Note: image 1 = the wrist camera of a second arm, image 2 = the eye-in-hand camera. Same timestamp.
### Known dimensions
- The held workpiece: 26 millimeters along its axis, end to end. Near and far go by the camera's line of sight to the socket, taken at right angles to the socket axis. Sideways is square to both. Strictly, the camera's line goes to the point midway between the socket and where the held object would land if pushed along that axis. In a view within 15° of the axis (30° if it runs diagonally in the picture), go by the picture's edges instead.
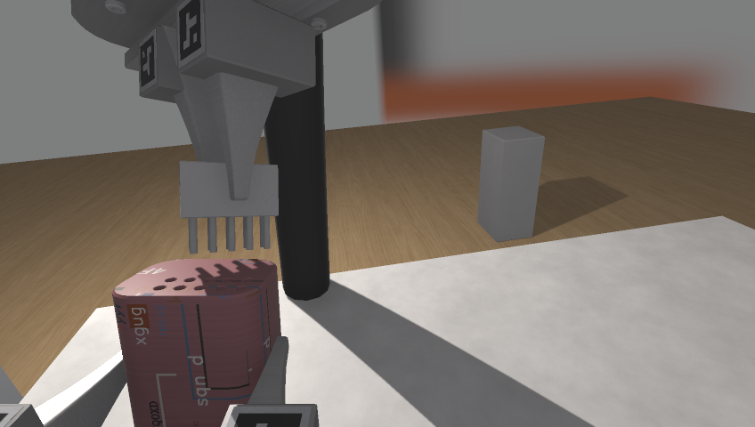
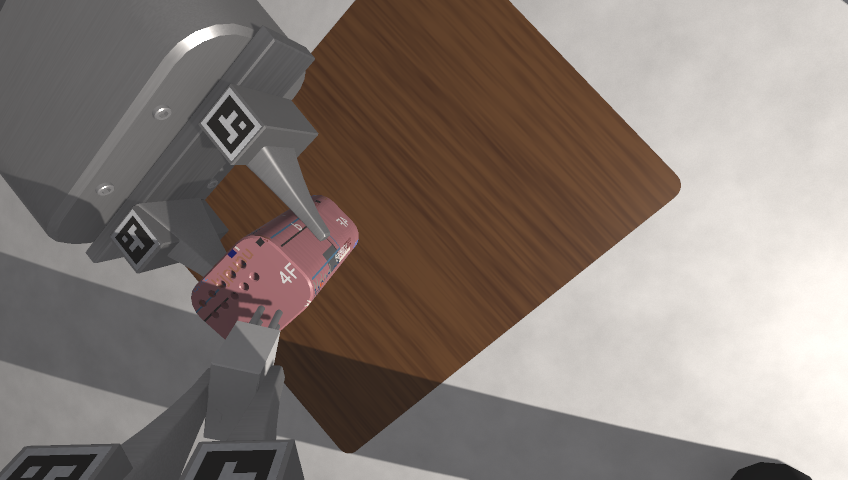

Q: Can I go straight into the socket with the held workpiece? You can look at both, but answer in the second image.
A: Not yet. Swing the held workpiece's tail end 10° up in the image, pivoting on its leading end. Twist it 29° clockwise, as seen from its tail end. Shift the held workpiece 17.6 mm up in the image. Then guide it straight in.
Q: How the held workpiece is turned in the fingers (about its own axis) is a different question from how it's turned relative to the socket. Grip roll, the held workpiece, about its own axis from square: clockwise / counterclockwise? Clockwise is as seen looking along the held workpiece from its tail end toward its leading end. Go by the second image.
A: clockwise
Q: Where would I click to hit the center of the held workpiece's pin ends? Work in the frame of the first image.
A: [230, 249]
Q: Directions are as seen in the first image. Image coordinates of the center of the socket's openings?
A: [204, 283]
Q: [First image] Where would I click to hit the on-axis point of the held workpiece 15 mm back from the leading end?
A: [229, 200]
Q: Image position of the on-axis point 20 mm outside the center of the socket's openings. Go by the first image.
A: [196, 207]
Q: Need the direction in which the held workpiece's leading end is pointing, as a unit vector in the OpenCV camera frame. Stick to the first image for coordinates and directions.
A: [0.01, 1.00, 0.04]
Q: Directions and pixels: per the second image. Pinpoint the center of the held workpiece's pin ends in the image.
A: [265, 336]
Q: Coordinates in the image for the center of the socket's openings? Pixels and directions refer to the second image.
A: [227, 290]
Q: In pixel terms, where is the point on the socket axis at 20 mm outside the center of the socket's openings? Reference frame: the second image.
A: [183, 325]
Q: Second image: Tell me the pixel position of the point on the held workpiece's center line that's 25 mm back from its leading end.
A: [231, 404]
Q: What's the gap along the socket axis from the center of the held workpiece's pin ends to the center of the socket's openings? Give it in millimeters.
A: 3.4 mm
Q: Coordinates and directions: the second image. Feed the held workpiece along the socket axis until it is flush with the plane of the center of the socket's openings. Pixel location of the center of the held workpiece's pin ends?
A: [271, 330]
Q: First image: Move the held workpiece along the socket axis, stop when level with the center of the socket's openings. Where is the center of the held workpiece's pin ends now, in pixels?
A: [231, 260]
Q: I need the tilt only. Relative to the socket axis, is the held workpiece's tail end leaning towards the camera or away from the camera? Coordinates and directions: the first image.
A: away
